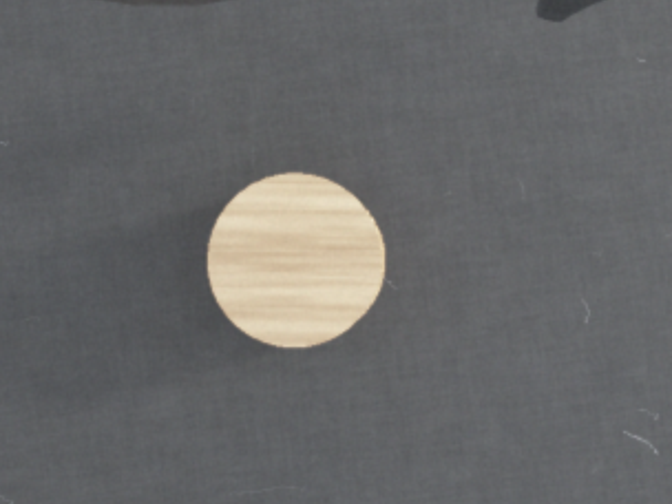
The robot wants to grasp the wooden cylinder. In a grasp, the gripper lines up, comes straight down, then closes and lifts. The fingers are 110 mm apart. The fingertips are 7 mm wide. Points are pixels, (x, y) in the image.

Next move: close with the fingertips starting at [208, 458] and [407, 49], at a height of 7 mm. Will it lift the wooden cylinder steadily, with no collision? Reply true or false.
true
